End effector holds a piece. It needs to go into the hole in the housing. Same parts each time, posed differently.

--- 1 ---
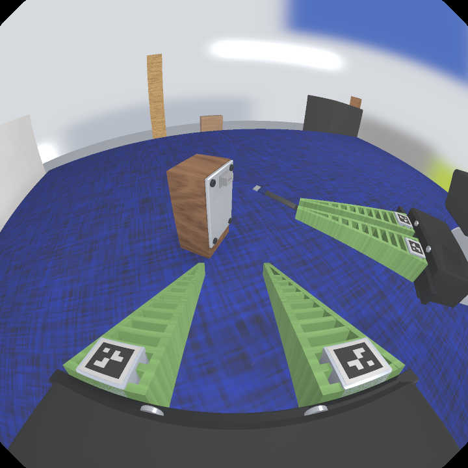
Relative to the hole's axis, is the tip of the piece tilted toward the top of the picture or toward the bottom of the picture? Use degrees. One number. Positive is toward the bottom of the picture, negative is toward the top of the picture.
-11
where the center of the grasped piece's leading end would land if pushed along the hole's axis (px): (230, 181)

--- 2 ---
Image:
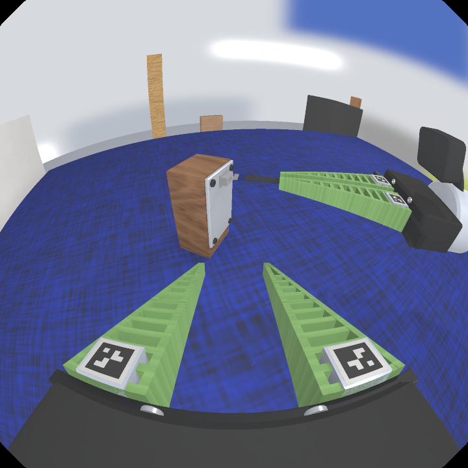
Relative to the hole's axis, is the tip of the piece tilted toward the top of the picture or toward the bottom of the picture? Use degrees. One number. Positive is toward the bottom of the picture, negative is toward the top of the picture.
8
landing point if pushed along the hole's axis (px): (231, 176)

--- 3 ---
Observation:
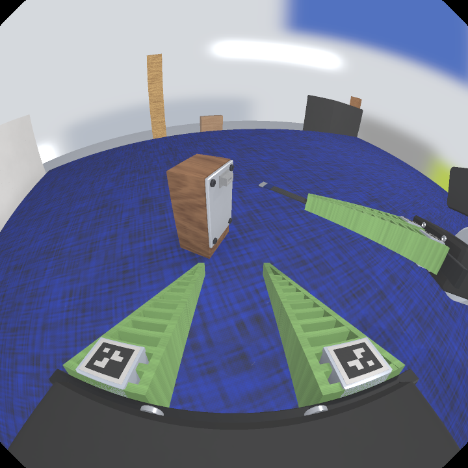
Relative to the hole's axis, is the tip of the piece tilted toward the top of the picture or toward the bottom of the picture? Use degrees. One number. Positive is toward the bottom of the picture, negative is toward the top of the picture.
-6
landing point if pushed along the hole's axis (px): (229, 176)
